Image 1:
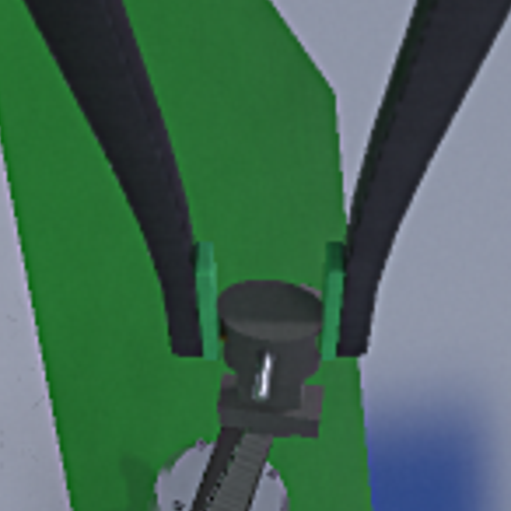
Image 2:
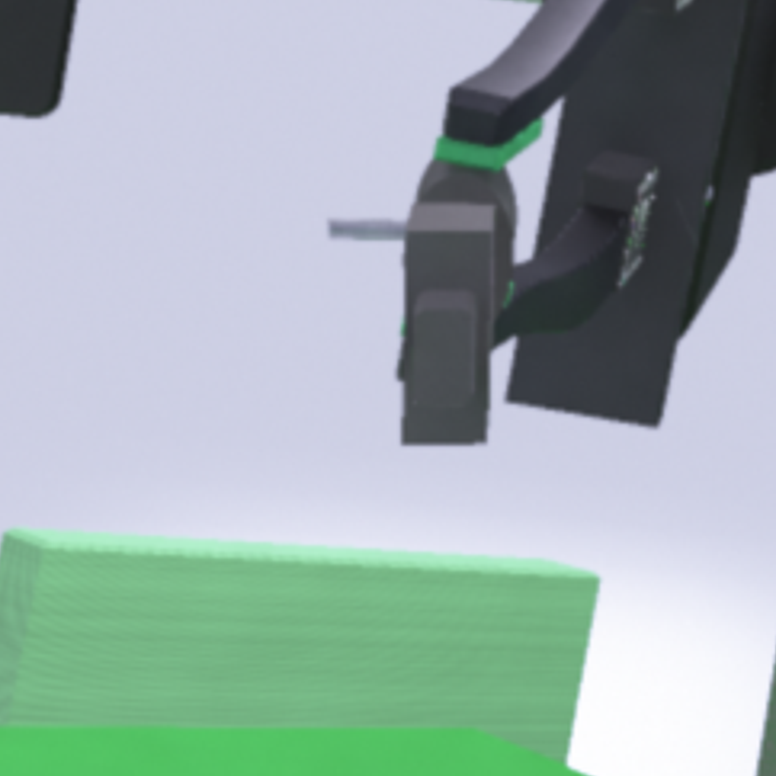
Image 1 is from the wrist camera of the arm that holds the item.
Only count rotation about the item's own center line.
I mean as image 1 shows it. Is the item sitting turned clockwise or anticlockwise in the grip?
Clockwise
